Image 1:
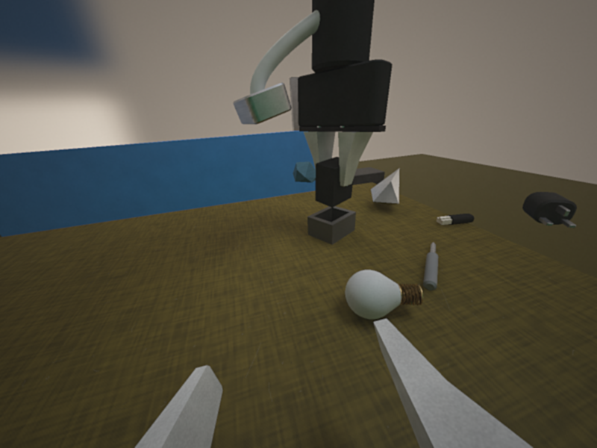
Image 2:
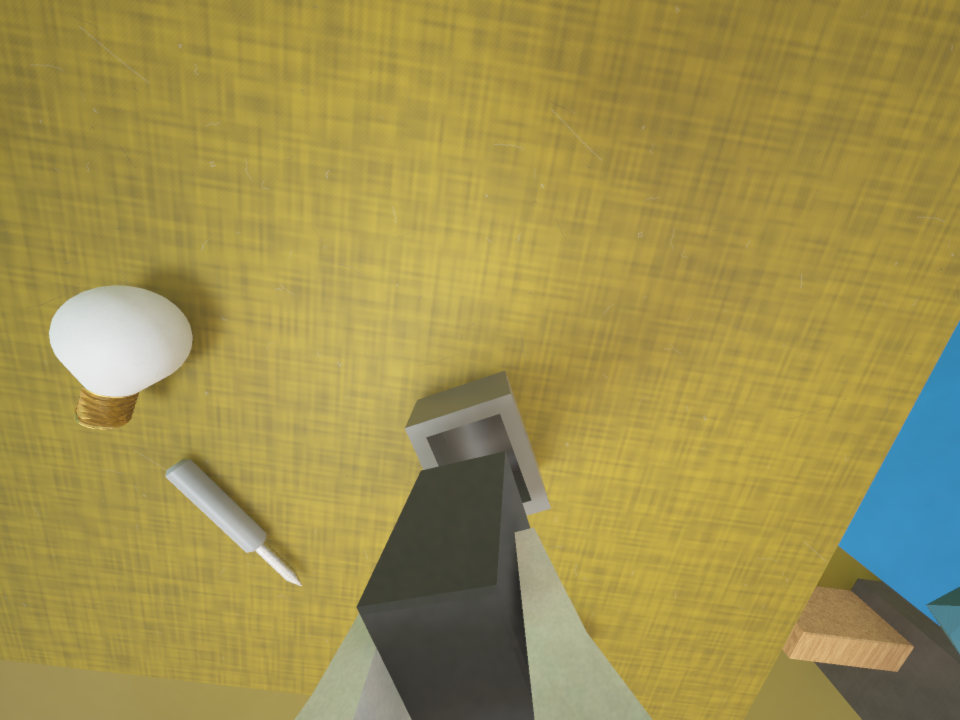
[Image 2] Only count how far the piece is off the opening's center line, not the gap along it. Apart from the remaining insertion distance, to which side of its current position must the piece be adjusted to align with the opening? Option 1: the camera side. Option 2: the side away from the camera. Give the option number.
1
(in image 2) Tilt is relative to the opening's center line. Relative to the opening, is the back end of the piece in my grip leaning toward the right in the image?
No
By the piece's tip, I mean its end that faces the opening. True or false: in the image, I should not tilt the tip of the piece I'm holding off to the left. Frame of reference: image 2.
False
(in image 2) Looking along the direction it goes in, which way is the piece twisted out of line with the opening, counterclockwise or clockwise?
It's twisted 2° clockwise out of line.
